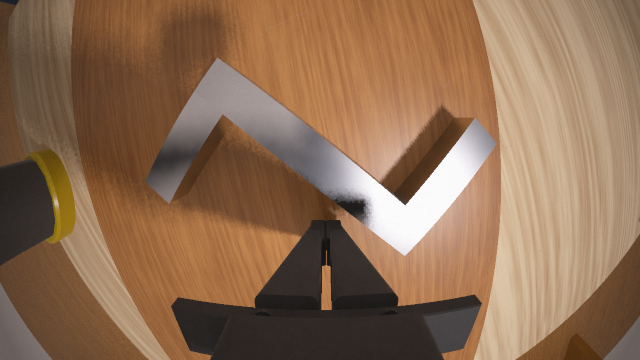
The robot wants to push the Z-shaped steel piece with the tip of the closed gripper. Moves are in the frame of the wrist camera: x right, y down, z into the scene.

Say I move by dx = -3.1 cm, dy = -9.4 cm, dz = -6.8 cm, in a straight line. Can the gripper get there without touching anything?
No

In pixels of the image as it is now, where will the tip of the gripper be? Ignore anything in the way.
[245, 8]

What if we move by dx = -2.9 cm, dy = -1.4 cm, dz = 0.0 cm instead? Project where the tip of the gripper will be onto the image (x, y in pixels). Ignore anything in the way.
[275, 208]

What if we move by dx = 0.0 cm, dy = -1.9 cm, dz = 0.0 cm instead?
[325, 199]

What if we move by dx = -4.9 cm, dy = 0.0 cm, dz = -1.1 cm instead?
[237, 235]

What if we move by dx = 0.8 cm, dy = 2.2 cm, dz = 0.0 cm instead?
[338, 268]
